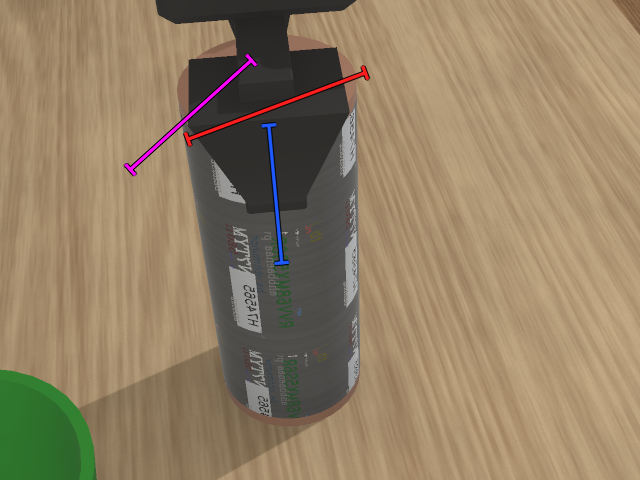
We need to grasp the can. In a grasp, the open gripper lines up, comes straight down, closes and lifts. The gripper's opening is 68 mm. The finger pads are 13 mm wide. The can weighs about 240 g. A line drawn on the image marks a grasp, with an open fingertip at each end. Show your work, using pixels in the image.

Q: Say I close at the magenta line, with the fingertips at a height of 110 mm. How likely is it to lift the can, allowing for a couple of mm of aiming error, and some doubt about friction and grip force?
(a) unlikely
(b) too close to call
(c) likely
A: Open fingertips: [130, 169] and [251, 60]
Way in: clear.
The fingers overlap it by 24 mm from their tips.
They meet a corner or a slope.
That's too steep for friction to hold.
Answer: a
